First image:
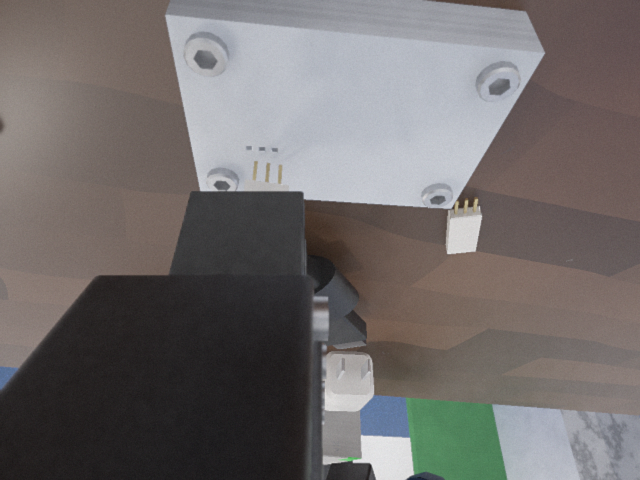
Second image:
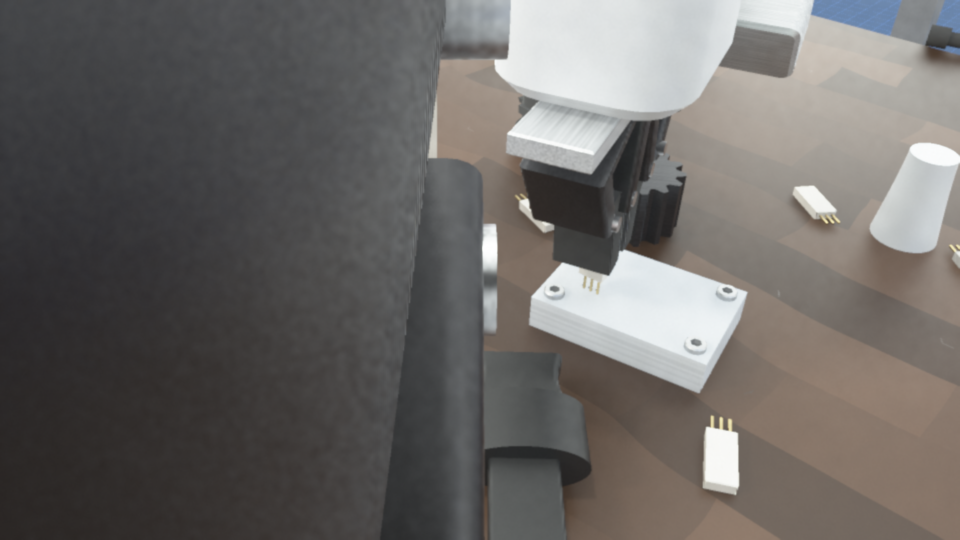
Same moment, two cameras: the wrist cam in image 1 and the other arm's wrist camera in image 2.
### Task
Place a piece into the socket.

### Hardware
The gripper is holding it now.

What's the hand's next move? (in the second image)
Twist the piece 6° counterclockwise, as seen from its rear end. Move the piece 0.33 cm farther from the camera. Then slide it straight in.

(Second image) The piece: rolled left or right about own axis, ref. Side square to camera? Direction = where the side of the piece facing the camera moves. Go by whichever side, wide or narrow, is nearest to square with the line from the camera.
Left

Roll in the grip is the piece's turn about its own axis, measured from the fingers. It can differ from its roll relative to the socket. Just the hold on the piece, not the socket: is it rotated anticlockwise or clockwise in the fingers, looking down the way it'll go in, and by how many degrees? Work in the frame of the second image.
Clockwise, 12°

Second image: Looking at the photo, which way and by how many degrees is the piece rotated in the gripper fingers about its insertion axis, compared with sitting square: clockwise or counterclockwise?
clockwise, 12°
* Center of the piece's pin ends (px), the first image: (268, 164)
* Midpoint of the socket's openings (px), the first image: (261, 149)
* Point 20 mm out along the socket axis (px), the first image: (253, 231)
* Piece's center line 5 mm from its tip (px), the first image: (266, 182)
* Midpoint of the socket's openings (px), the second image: (590, 287)
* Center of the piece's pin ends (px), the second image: (590, 290)
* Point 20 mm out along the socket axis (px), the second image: (597, 237)
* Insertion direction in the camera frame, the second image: [-0.03, 0.81, 0.59]
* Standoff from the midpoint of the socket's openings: 0.11 cm
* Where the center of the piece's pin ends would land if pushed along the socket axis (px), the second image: (590, 293)
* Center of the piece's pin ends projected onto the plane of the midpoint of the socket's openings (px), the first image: (268, 160)
